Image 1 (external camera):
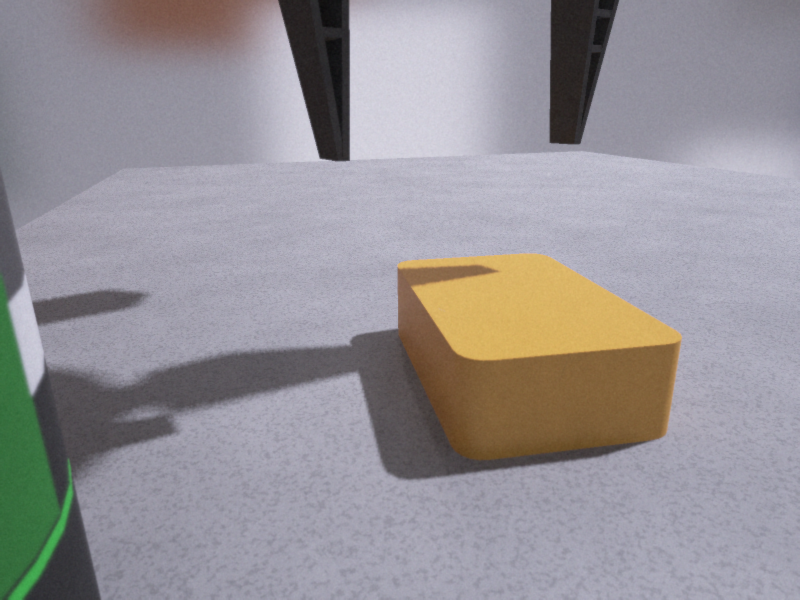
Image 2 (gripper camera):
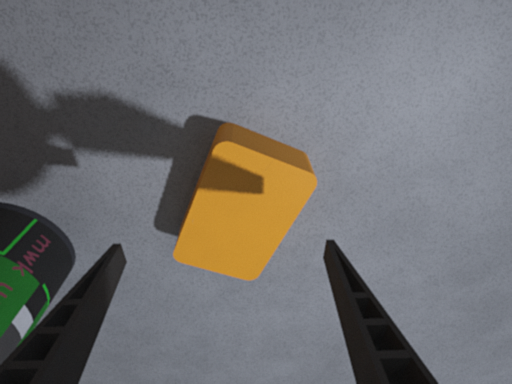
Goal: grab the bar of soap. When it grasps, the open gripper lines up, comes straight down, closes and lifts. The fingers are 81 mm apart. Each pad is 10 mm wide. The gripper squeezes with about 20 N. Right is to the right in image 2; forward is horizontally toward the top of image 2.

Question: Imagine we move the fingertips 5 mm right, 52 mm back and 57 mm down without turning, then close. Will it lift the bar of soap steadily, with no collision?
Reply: No

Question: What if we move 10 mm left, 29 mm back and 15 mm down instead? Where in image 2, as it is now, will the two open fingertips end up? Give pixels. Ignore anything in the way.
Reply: (129, 273) and (291, 270)

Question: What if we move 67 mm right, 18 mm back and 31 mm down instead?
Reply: (281, 232) and (431, 229)

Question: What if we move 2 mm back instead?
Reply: (125, 256) and (323, 252)

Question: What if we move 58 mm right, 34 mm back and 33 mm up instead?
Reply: (270, 377) and (481, 370)

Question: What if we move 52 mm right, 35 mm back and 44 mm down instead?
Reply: (252, 239) and (387, 237)
